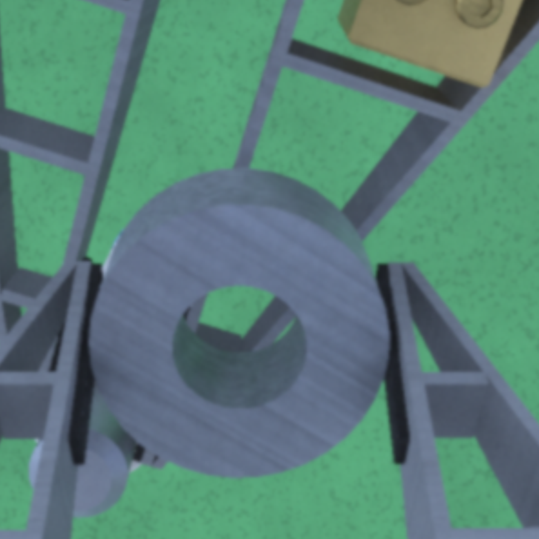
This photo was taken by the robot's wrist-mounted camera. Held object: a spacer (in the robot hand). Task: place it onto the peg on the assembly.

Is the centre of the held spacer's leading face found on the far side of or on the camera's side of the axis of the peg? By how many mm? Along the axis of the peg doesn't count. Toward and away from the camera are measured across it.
Camera's side, 31.0 mm

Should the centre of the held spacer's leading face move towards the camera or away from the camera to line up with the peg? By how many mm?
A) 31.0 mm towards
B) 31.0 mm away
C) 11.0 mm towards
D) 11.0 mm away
B

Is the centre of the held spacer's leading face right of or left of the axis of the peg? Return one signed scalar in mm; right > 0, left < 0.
15.5

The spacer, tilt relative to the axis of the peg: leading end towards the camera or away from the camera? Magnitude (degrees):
Towards, 6°

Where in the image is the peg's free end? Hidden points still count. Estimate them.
(76, 479)

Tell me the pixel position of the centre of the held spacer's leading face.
(239, 297)

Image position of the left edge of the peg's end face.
(41, 472)

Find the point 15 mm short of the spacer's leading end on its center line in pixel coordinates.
(239, 348)

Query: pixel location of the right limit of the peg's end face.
(110, 486)

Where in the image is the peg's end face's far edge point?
(69, 510)

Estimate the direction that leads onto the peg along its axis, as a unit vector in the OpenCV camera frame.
[-0.02, -0.28, 0.96]

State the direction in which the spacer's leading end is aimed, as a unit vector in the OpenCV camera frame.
[-0.02, -0.39, 0.92]

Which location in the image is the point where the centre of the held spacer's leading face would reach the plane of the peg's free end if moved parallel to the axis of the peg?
(239, 286)

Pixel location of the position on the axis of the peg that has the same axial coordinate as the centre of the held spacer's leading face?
(70, 497)
